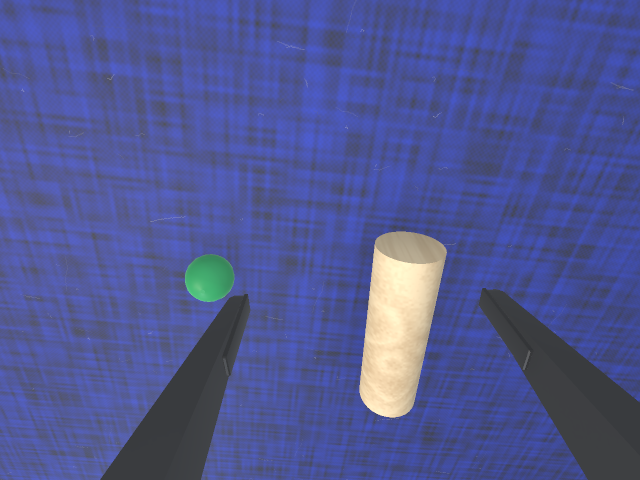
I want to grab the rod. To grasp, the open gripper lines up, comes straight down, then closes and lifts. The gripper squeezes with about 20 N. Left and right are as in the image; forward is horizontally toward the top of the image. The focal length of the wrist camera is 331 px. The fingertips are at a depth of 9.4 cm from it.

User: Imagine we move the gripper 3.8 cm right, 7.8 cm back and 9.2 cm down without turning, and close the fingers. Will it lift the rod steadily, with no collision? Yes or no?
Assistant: Yes

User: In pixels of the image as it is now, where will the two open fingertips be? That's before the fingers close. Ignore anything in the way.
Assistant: [348, 313] and [451, 310]

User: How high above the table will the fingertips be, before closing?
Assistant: 2.6 cm

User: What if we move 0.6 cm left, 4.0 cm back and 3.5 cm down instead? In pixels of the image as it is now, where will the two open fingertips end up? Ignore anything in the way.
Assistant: [259, 327] and [410, 324]

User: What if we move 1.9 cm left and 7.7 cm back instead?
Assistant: [219, 462] and [388, 460]
